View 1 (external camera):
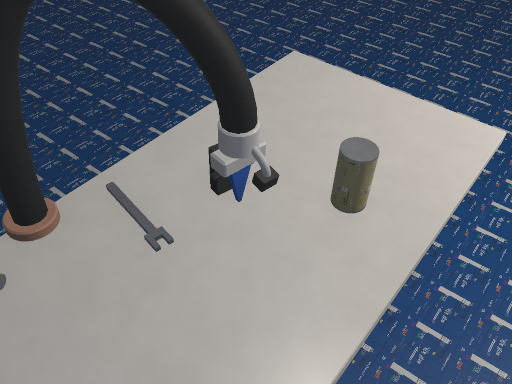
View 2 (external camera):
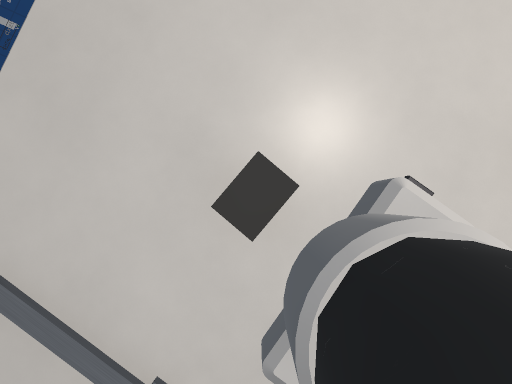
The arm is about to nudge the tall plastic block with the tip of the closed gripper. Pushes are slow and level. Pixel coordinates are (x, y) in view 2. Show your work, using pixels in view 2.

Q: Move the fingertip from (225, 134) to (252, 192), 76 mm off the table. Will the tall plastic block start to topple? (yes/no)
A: Center of mass: (255, 197)
The push is 76 mm up, and the edge of the base is 15 mm past the center of mass.
Tipping takes table friction over about 0.2, and most tables have more.
Answer: yes
